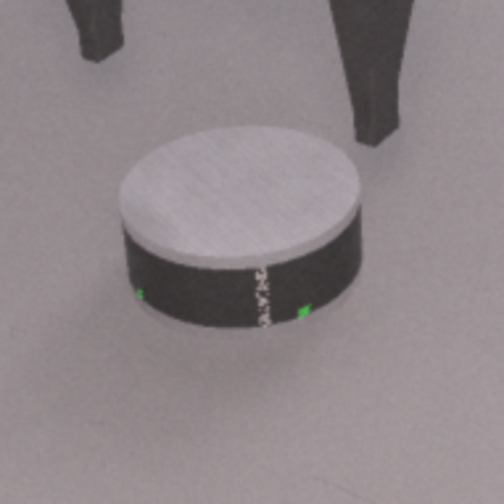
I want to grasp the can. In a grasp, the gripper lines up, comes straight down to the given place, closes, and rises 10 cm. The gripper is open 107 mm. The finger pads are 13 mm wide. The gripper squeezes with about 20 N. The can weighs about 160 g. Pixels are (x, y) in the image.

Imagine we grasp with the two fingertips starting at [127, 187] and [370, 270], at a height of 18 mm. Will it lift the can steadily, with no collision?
Yes
